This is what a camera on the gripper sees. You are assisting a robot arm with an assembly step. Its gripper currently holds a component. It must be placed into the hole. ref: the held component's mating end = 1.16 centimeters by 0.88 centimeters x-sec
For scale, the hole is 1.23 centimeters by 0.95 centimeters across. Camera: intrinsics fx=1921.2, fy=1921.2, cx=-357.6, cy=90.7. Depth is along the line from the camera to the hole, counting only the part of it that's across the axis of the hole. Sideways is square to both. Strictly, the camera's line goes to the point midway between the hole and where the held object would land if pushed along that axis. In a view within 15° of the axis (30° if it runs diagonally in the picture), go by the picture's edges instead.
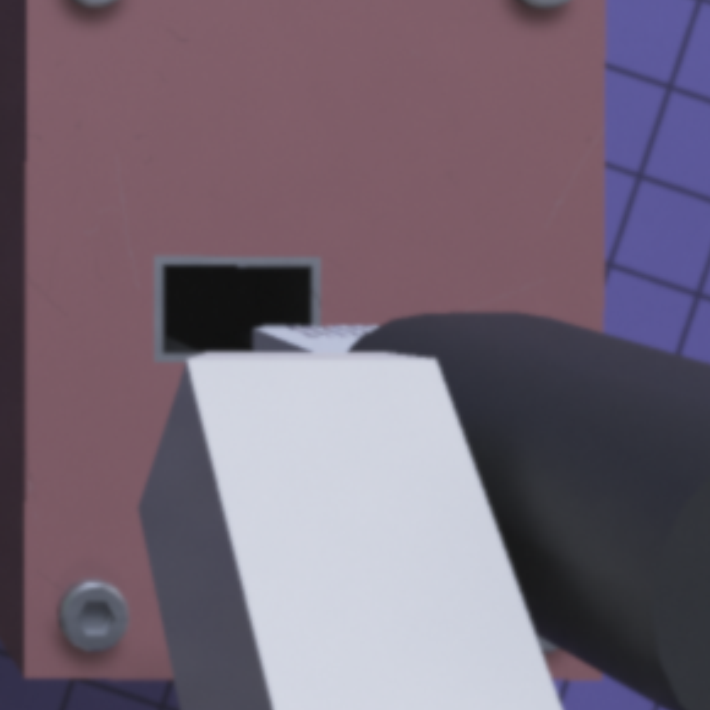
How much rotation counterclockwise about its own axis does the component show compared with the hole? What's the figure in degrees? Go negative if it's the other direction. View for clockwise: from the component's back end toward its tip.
0
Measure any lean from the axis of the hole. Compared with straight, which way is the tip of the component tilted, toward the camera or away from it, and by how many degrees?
Toward the camera, 6°
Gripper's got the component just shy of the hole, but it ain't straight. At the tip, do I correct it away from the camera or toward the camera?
Away
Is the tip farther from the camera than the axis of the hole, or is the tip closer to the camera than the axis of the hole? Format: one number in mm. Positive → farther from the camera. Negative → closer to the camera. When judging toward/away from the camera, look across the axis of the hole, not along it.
-4
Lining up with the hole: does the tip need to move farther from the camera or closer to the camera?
Farther
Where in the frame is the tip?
(338, 376)
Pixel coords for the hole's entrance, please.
(237, 309)
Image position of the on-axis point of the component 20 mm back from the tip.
(511, 449)
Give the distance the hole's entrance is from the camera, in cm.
16.7 cm
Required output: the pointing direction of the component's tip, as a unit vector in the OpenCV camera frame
[-0.10, -0.05, 0.99]
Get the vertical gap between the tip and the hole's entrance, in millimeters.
36
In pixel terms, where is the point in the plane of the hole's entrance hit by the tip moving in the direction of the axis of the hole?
(178, 309)
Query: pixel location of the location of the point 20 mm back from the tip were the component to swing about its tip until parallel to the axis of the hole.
(473, 434)
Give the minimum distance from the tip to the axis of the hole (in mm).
5
